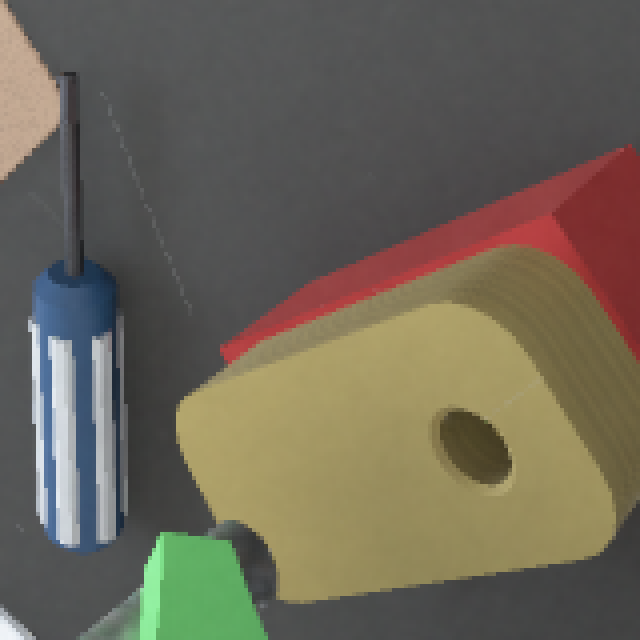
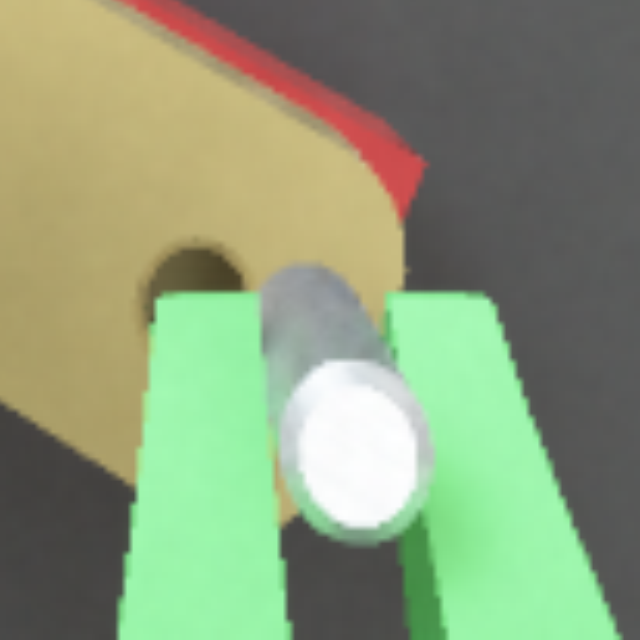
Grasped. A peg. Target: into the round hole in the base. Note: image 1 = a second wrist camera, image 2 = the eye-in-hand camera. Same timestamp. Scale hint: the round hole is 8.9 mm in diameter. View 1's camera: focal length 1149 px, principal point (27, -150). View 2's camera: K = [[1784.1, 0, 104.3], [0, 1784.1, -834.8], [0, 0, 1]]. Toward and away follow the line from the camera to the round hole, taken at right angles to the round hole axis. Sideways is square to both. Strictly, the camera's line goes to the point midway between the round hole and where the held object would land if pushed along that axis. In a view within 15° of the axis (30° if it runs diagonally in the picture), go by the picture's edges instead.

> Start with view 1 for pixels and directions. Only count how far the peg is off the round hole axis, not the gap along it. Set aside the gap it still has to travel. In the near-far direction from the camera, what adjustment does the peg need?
Move it farther from the camera.

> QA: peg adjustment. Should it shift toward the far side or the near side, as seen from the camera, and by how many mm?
Far side, 4.5 mm

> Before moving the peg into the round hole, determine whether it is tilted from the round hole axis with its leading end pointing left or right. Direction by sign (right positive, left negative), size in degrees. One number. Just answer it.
2.0
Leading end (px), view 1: (252, 554)
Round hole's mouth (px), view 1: (471, 451)
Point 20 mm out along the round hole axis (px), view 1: (384, 545)
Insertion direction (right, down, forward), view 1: [0.73, -0.16, 0.67]
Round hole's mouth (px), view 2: (197, 310)
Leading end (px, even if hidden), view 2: (306, 328)
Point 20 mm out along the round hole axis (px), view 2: (209, 376)
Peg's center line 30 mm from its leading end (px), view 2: (358, 454)
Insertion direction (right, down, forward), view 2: [0.01, 0.36, 0.93]
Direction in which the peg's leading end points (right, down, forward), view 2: [0.02, 0.39, 0.92]
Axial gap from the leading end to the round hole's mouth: 37.9 mm
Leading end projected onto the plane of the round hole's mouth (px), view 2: (262, 216)
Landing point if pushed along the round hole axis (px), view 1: (439, 376)
